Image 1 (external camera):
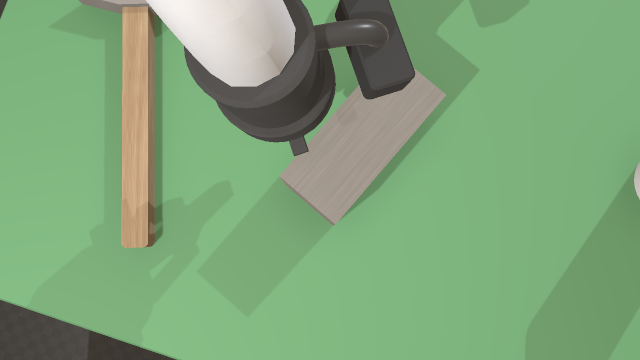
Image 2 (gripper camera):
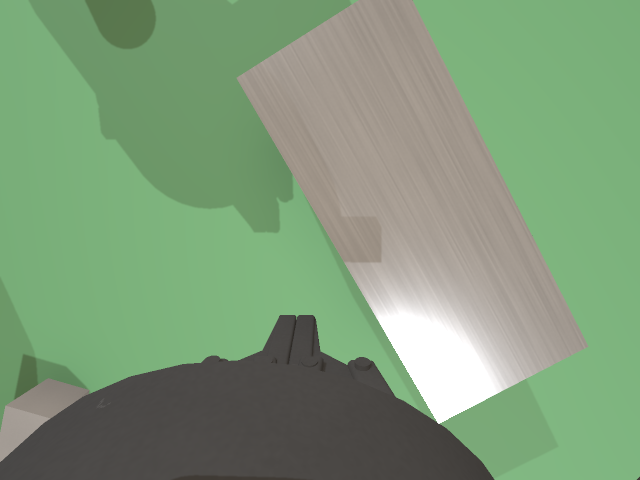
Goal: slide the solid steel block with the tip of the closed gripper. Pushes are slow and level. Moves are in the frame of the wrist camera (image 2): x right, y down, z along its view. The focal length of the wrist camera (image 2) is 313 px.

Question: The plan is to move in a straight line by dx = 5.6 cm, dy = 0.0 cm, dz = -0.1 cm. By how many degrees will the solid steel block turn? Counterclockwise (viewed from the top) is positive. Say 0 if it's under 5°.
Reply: 23

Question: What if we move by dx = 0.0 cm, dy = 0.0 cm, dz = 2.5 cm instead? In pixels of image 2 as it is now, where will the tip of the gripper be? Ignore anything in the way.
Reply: (301, 318)

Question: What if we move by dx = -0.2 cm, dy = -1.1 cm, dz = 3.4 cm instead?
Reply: (297, 292)
